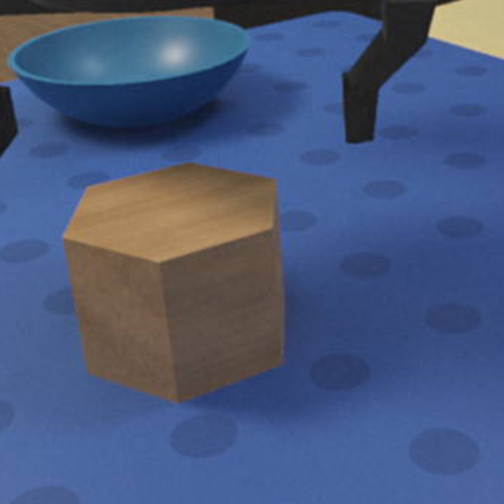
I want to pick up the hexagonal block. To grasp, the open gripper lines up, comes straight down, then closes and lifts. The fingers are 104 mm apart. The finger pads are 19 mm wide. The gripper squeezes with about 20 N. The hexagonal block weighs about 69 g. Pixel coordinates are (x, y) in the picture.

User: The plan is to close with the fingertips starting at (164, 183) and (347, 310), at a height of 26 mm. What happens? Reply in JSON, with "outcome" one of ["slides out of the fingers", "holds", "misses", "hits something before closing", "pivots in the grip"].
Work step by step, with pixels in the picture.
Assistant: Way in: clear.
The fingers overlap it by 17 mm from their tips.
Width at the pads: 54 mm
Once gripped, the pads press on it head-on.
Weight: about 69 g
Center of mass: (183, 274), 21 mm horizontally from the middle of where it's gripped
The pads can hold that.
Answer: {"outcome": "holds"}
